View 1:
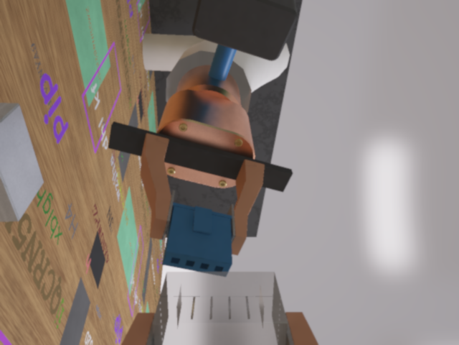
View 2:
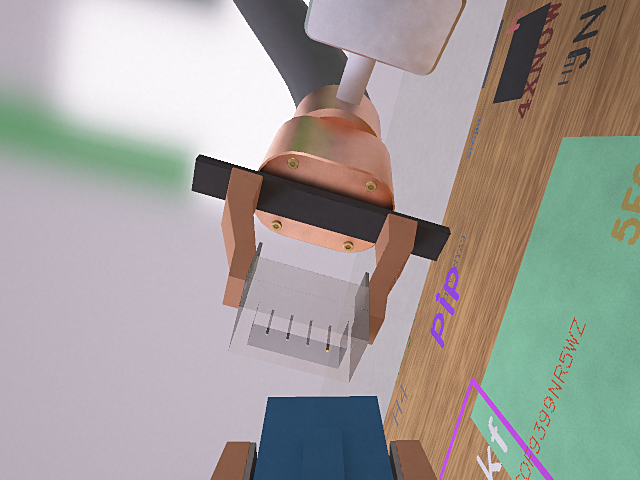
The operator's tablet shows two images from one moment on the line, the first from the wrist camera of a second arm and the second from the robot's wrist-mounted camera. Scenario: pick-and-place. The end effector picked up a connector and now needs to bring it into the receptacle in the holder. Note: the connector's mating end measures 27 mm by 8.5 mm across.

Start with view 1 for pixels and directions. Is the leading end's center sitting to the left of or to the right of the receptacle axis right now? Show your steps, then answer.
Leading end at (197, 264), receptacle at (220, 294)
Gap along the axis ≈ 18.4 mm
Pushed straight in, it lands at (193, 294)
Its miss has a component of 26.9 px left
Scale that way ≈ 2.87 px/mm
Offset = 26.9 / 2.87 = 9.4 mm
Answer: Left
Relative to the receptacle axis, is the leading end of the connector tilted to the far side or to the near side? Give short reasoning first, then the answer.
Leading end at (197, 264)
20 mm back along its center line: (199, 229)
If it were straight, that would be at (200, 240)
The difference has a component of 11.5 px to the near side
At about 1.98 px/mm, that's 11.5 / 1.98 = 5.8 mm
Its back end leans asin(5.8 / 20) = 17° that way, so its leading end points to the far side
Answer: Far side
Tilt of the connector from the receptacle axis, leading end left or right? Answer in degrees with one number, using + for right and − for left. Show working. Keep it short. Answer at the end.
Leading end at (197, 264)
20 mm back along its center line: (199, 229)
If it were straight, that would be at (200, 240)
The difference has a component of 1.2 px left
At about 2.2 px/mm, that's 1.2 / 2.2 = 0.5 mm
Its back end leans asin(0.5 / 20) = 1° that way, so its leading end points right
Answer: 1
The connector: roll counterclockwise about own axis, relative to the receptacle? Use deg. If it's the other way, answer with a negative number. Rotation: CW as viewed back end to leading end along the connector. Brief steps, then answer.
Across its leading end, its midline runs from (164, 258) to (229, 271)
Matched to the receptacle, that would run from (163, 265) to (230, 264)
So it's rolled about 17° counterclockwise
Answer: 17
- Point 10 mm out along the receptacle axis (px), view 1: (220, 277)
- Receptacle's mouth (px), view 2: (296, 346)
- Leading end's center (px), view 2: (322, 410)
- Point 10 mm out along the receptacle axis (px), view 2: (291, 374)
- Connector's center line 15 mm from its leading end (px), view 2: (323, 454)
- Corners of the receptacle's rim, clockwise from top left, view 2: (252, 323), (347, 348), (338, 369), (246, 344)
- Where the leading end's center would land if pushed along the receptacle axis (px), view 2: (328, 355)
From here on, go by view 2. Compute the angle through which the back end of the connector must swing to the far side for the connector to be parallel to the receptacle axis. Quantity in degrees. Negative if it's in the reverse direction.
17
